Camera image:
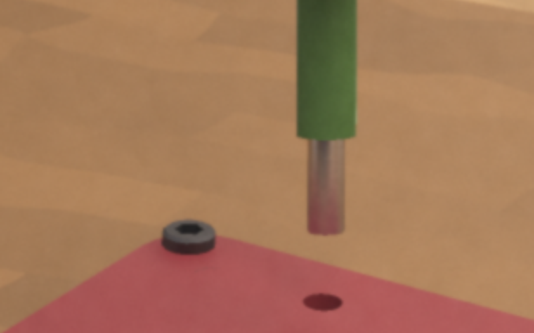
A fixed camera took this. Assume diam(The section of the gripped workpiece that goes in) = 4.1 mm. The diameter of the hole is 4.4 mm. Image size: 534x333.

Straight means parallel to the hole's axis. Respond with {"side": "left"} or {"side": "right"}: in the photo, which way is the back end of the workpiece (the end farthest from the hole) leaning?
{"side": "left"}

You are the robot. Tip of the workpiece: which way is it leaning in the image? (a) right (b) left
a

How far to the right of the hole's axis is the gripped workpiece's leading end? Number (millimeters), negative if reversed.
-0.1

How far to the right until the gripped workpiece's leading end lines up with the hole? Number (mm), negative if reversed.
0.1

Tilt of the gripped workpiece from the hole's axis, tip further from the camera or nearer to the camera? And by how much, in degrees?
nearer, 12 deg

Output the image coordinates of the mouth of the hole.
x=322, y=302

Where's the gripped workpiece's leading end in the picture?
x=325, y=231

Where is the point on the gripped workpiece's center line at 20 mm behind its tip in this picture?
x=326, y=49

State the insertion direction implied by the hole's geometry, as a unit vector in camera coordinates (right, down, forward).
[-0.08, 0.96, 0.27]

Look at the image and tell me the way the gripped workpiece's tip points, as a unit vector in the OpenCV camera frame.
[-0.01, 1.00, 0.07]

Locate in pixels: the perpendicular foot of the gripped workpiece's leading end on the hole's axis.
x=326, y=232

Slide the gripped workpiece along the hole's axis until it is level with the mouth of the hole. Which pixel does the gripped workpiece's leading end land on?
x=321, y=302

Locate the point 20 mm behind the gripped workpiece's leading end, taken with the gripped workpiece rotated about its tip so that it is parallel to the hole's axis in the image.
x=335, y=59
